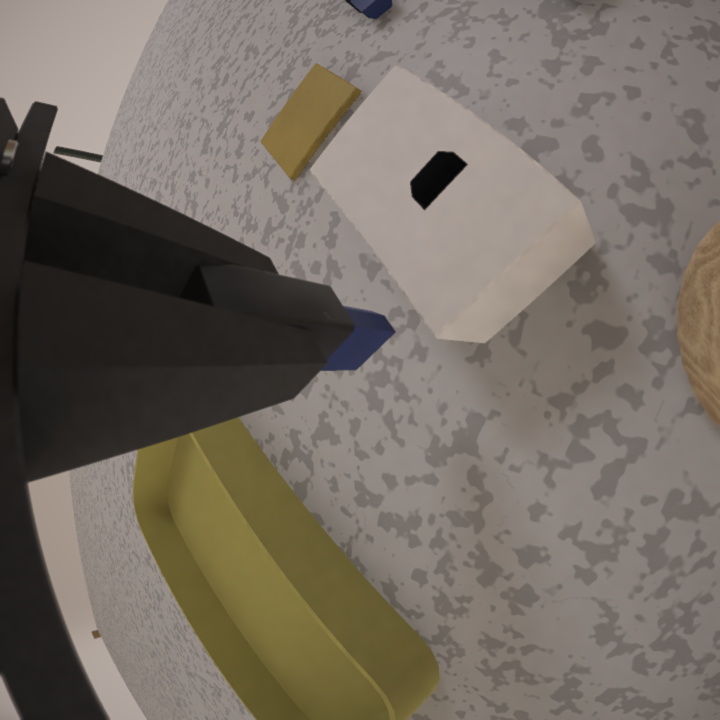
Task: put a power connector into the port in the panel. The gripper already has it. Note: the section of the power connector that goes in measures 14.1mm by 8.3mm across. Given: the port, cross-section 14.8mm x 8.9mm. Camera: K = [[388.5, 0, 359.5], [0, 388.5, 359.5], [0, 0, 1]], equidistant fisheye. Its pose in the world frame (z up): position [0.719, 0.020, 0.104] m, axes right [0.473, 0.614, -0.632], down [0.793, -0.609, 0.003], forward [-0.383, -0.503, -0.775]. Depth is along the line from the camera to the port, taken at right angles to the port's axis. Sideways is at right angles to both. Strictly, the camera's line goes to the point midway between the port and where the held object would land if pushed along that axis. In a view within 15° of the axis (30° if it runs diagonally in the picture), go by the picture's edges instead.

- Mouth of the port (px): [434, 176]
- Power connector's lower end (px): [367, 338]
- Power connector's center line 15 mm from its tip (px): [323, 334]
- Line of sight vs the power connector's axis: 37°
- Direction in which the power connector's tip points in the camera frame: [0.62, 0.01, 0.79]
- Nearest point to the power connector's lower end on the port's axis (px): [430, 173]
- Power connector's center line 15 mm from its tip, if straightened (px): [322, 335]
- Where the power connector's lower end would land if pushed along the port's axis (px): [372, 338]
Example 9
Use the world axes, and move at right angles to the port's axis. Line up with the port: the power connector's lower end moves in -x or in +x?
-x
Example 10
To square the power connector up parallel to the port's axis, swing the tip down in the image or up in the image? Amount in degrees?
Up, 1°
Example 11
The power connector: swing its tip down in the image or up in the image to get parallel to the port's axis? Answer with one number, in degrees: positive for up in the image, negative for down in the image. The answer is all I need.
1
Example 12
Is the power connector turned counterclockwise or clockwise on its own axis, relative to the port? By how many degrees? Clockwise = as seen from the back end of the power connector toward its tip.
0°
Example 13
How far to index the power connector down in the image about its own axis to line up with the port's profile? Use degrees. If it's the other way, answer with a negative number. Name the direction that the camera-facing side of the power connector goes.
0
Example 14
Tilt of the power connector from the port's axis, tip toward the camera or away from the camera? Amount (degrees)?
Away, 1°
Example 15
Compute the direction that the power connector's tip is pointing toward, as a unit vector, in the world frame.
[0.00, -0.02, -1.00]
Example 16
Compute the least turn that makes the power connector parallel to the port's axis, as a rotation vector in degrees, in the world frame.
[1, 0, 0]
